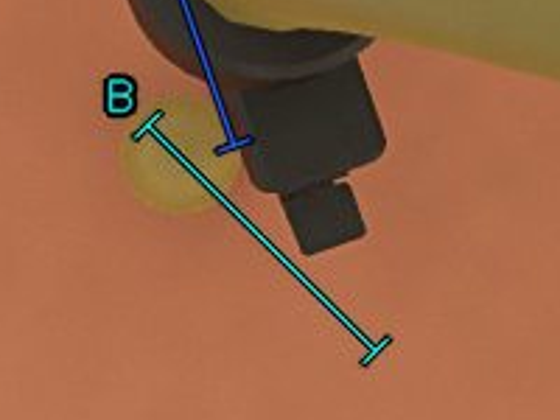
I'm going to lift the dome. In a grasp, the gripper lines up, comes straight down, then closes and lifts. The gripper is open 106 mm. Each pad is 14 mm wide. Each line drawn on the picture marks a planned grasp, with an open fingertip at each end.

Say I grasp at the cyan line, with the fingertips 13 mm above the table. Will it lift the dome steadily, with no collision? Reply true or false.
false
